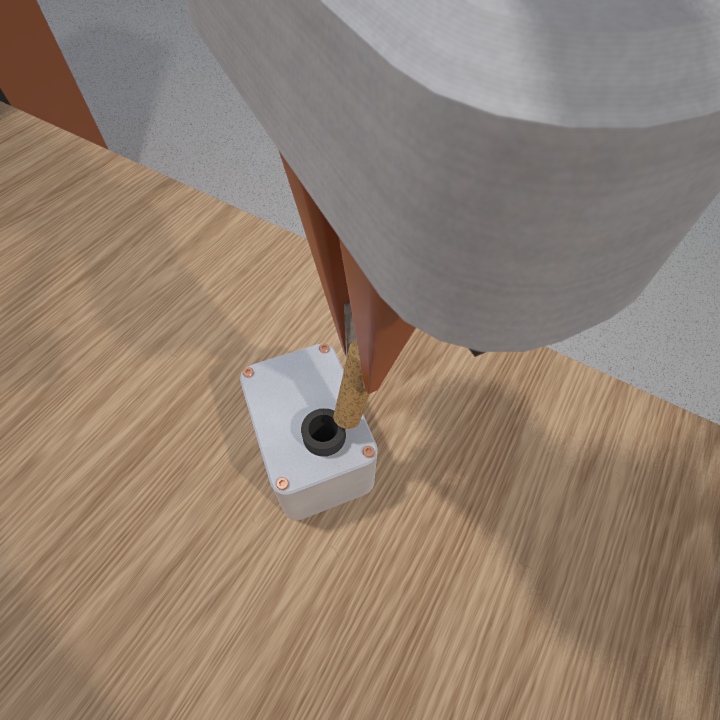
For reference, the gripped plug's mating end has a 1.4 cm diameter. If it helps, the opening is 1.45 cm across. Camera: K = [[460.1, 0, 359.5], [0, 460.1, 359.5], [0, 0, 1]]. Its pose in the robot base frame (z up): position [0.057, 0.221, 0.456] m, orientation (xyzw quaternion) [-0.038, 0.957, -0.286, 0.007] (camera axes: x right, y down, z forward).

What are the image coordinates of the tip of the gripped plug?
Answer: (346, 418)
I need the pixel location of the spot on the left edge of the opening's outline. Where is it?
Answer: (308, 429)
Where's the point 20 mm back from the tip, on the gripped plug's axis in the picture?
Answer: (354, 390)
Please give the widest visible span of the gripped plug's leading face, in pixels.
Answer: 27
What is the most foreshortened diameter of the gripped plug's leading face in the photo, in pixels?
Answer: 21
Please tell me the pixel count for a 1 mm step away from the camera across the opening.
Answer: 1.9
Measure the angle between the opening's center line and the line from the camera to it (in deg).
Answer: 25
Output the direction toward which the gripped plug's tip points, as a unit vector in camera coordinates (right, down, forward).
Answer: [-0.20, 0.71, 0.67]
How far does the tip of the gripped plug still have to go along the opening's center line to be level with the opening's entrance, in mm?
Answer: 4 mm
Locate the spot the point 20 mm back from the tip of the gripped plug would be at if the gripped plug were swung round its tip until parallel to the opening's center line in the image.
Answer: (346, 398)
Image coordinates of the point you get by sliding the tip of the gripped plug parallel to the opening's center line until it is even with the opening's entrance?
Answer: (346, 421)
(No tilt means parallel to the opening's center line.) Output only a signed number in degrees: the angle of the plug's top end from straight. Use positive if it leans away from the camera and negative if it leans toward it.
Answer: 12
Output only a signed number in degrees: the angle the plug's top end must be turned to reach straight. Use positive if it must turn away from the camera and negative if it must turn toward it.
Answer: -12
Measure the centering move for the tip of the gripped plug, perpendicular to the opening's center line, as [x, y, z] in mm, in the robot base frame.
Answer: [11.2, 4.4, 0.0]
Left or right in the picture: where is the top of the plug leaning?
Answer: Right
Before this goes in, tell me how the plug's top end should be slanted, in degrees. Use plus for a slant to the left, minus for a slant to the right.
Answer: +13°
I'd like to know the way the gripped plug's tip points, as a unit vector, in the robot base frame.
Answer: [0.18, 0.24, -0.95]
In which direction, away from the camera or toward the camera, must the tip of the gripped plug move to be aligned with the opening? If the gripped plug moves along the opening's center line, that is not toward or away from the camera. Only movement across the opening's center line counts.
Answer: Toward
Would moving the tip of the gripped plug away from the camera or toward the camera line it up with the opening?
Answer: Toward
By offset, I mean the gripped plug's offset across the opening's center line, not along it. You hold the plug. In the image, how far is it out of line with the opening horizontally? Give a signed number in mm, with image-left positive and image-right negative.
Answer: -12 mm
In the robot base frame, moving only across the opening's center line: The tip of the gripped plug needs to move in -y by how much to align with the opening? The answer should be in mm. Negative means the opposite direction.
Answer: -4
